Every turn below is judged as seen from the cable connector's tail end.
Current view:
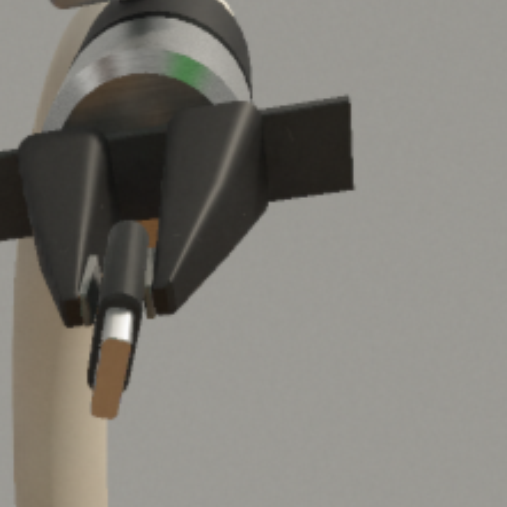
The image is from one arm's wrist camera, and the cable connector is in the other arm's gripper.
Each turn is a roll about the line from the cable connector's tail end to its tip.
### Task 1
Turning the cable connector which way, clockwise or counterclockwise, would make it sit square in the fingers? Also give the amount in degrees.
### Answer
19° clockwise

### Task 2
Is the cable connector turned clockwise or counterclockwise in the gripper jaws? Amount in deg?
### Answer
19° counterclockwise
